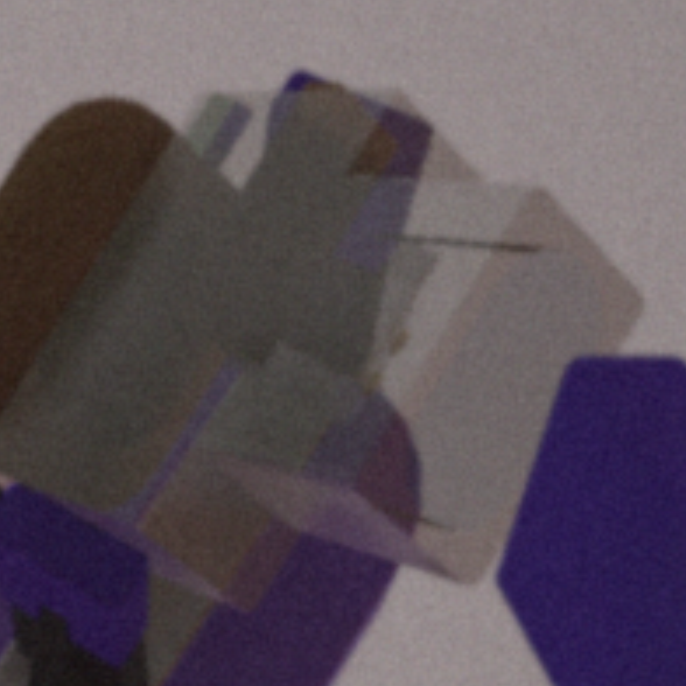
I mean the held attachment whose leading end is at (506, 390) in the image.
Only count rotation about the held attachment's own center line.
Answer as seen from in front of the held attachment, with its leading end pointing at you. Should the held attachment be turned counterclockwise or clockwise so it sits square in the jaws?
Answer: Clockwise

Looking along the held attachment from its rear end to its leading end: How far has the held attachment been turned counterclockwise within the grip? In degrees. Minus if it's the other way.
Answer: -7

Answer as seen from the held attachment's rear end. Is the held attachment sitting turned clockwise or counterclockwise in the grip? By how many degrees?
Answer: 7 degrees clockwise

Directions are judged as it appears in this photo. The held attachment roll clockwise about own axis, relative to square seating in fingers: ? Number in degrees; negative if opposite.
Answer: -7
